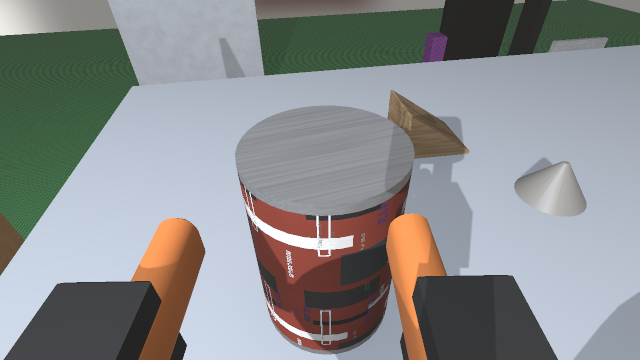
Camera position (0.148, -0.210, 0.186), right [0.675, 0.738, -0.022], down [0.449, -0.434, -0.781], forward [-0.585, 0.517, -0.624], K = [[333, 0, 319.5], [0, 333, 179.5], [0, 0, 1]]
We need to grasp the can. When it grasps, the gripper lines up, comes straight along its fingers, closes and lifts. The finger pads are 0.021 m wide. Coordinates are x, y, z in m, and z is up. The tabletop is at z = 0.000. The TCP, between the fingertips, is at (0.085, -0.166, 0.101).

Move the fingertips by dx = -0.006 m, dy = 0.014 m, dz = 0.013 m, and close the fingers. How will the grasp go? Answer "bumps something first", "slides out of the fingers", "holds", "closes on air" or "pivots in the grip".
slides out of the fingers

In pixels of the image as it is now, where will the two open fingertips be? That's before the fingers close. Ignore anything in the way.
(222, 181) and (401, 177)
